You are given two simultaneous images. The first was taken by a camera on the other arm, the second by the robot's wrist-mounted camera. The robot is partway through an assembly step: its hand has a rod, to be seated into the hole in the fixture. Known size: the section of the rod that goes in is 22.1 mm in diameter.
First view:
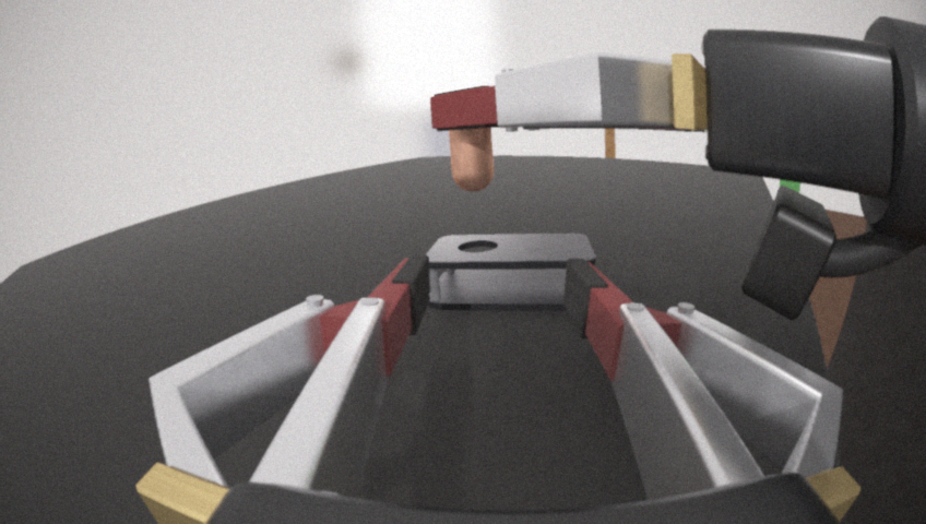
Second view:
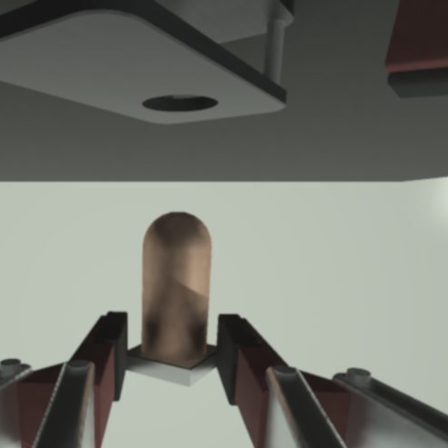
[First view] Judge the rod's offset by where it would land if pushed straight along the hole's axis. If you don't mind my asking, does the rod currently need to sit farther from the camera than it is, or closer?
farther

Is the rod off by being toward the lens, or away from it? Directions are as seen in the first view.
Toward the lens, 0.9 mm.

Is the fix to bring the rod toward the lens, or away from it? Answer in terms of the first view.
Away from the lens, 0.9 mm.
